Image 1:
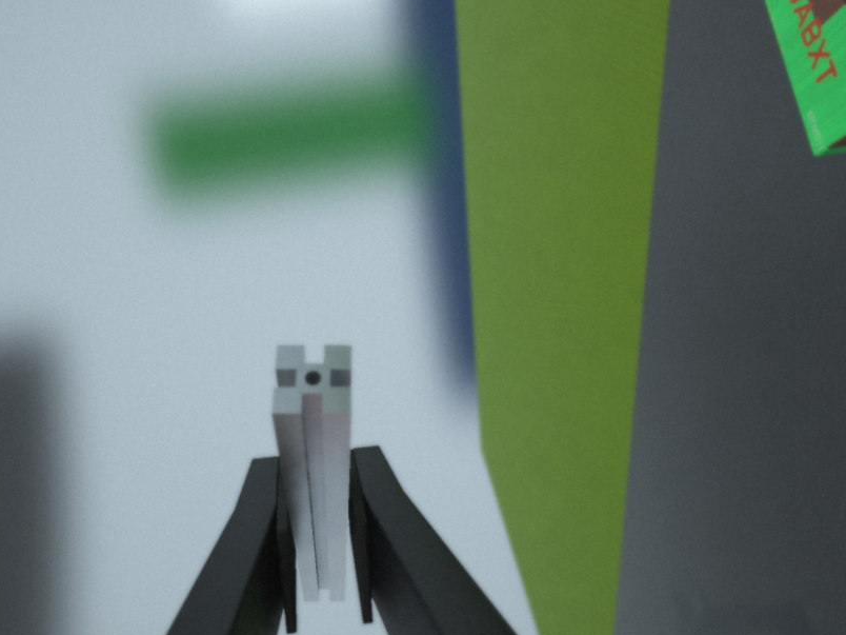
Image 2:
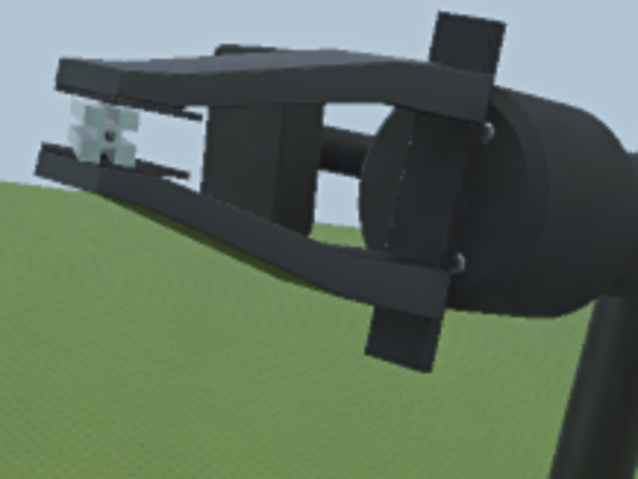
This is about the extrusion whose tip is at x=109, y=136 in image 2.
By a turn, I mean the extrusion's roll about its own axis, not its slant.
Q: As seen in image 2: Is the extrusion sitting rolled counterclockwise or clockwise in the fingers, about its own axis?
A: counterclockwise

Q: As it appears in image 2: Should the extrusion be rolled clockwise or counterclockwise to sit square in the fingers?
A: clockwise

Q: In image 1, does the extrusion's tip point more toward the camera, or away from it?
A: away

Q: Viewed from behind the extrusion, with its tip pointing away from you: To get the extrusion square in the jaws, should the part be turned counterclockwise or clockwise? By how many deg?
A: counterclockwise, 6°

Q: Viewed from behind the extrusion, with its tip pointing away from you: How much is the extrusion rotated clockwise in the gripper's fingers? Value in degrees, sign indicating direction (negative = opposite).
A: 6
